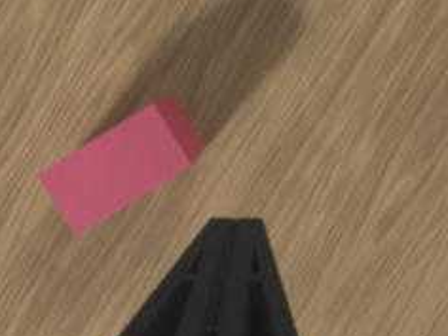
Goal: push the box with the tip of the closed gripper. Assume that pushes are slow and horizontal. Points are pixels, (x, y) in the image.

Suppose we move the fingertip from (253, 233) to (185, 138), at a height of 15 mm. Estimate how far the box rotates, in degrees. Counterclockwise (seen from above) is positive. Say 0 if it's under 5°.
27
